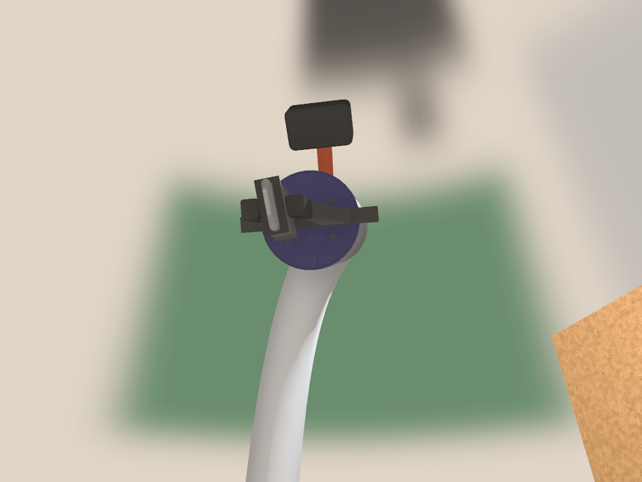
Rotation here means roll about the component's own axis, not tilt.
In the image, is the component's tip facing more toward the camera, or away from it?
Toward

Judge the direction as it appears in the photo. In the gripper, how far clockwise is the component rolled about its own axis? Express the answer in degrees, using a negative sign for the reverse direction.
-7

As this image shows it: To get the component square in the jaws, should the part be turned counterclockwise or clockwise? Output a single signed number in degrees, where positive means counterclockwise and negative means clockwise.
-7

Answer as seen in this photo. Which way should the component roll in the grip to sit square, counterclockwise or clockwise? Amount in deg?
7° clockwise
